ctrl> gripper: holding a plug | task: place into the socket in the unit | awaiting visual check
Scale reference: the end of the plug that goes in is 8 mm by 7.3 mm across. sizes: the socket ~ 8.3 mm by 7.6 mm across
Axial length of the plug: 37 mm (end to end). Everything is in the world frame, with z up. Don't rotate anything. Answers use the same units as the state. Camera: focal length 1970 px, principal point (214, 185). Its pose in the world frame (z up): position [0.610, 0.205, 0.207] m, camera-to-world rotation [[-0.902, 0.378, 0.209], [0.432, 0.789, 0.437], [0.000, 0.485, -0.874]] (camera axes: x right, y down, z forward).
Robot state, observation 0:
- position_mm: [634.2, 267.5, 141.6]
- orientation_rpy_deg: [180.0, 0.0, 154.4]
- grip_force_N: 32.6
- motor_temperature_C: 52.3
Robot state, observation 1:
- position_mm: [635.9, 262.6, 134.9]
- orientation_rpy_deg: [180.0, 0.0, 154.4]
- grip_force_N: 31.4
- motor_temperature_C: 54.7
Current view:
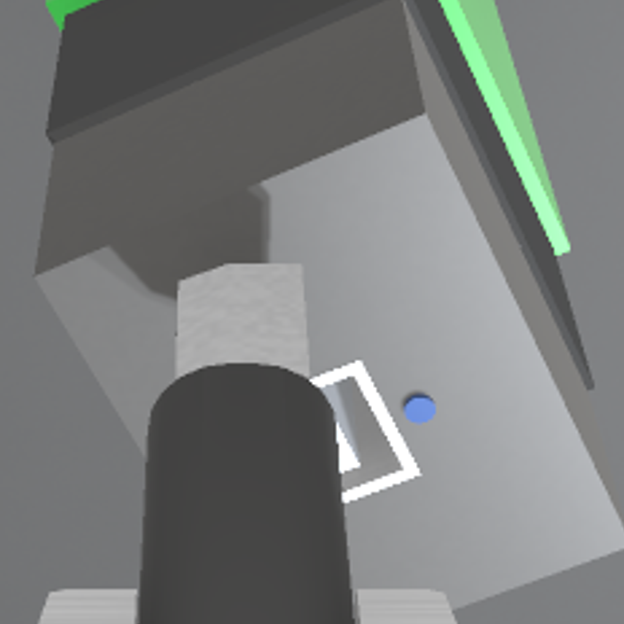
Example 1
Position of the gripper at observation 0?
[634.2, 267.5, 141.6]
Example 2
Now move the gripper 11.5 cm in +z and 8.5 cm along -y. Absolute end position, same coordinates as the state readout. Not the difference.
[635.9, 177.6, 249.9]
